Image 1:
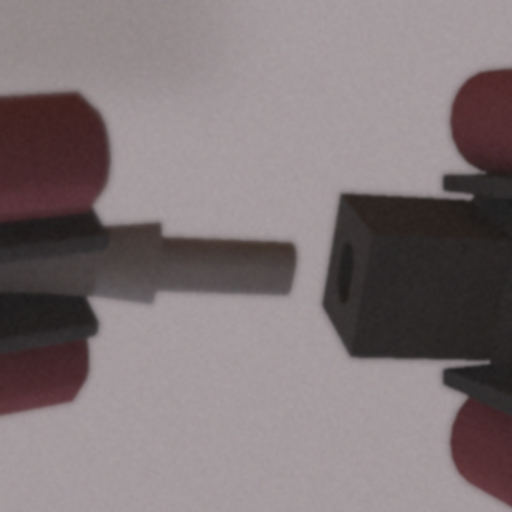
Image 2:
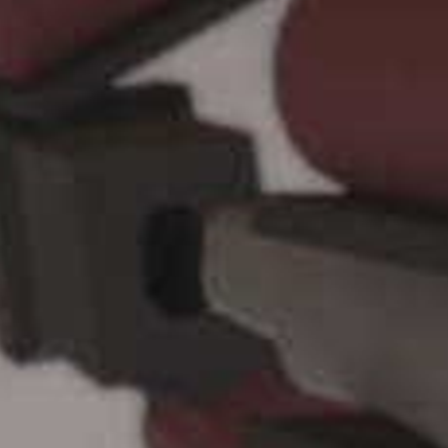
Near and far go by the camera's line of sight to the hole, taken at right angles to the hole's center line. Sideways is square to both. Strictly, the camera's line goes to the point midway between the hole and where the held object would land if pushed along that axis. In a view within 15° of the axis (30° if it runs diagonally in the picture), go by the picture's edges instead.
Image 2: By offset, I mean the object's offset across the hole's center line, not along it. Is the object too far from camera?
Yes
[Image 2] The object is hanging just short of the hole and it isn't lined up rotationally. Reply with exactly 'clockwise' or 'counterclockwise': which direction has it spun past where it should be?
clockwise
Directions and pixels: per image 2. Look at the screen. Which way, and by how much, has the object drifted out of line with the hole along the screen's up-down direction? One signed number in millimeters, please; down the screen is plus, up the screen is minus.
-1.3 mm
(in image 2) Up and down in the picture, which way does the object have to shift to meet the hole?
Down
